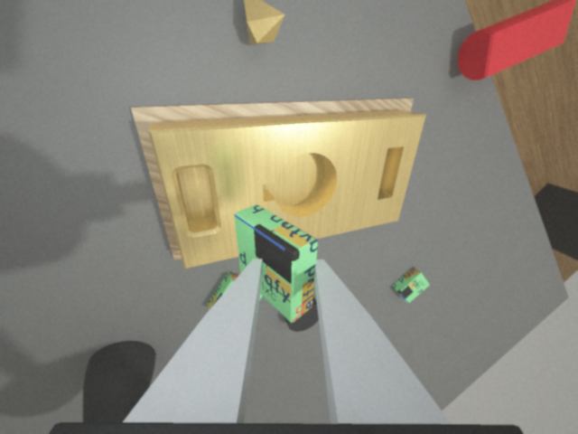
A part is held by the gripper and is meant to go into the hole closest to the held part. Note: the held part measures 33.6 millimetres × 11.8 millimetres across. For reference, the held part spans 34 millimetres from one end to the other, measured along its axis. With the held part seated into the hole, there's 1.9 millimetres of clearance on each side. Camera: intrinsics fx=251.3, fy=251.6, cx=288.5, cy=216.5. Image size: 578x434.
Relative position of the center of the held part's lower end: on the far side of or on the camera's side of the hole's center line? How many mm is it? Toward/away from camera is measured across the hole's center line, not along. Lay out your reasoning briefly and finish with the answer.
Leading end at [248, 241], hole at [198, 203]
Gap along the axis ≈ 37.5 mm
Pushed straight in, it lands at [232, 204]
Its miss has a component of 10.0 px away from the camera
Scale that way ≈ 1.67 px/mm
Offset = 10.0 / 1.67 = 6.0 mm
Answer: far side, 6.0 mm
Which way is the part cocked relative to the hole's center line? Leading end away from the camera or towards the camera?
towards
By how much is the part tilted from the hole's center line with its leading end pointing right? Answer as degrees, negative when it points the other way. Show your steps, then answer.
Leading end at [248, 241]
30 mm back along its center line: [296, 278]
If it were straight, that would be at [269, 289]
The difference has a component of 31.1 px right
At about 2.83 px/mm, that's 31.1 / 2.83 = 11.0 mm
Its tail end leans asin(11.0 / 30) = 22° that way, so its leading end points left
Answer: -22
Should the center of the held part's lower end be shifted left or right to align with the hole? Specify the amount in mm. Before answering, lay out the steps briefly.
Leading end at [248, 241], hole at [198, 203]
Gap along the axis ≈ 37.5 mm
Pushed straight in, it lands at [232, 204]
Its miss has a component of 32.2 px right
Scale that way ≈ 1.91 px/mm
Offset = 32.2 / 1.91 = 16.9 mm
Answer: left, 16.9 mm
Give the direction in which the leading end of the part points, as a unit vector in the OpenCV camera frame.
[-0.68, -0.38, 0.62]
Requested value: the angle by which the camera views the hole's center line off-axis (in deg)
25°
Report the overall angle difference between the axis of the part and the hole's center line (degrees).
22°
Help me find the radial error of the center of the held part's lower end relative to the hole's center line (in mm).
17.9 mm
